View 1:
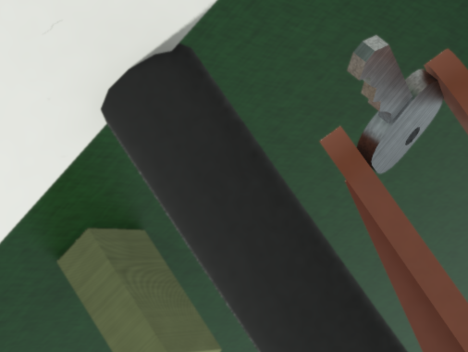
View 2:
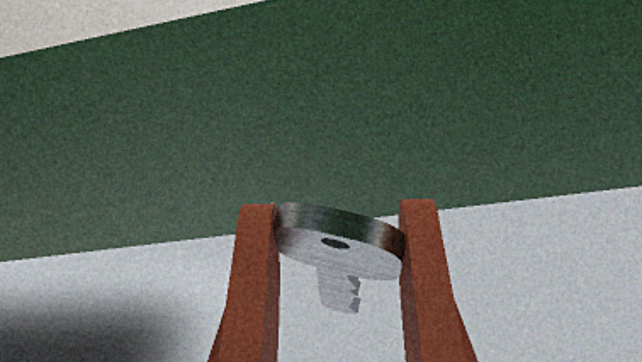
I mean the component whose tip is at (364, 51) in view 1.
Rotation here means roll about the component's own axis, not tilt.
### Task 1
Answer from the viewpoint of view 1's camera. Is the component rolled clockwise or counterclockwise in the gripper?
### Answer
Counterclockwise
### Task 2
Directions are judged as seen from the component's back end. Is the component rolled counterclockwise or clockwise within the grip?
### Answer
Clockwise
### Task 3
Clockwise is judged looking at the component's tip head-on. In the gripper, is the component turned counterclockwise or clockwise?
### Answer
Counterclockwise
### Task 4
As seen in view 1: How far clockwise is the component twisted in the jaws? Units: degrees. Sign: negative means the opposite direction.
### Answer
-15
